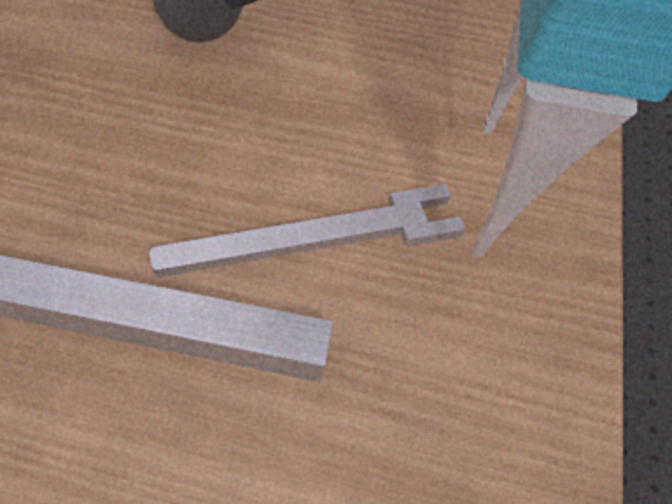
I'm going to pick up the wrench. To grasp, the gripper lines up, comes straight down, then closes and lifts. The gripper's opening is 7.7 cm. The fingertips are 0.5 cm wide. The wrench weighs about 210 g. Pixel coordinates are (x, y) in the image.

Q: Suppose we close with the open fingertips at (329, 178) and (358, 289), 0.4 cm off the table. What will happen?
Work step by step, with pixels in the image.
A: Way in: clear.
The fingers overlap it by 0.5 cm from their tips.
Width at the pads: 1.4 cm
Once gripped, the pads press on it head-on.
Weight: about 210 g
Center of mass: (320, 233), 1.4 cm horizontally from the middle of where it's gripped
The pads can hold that.
Answer: It's held firmly, and lifts cleanly.
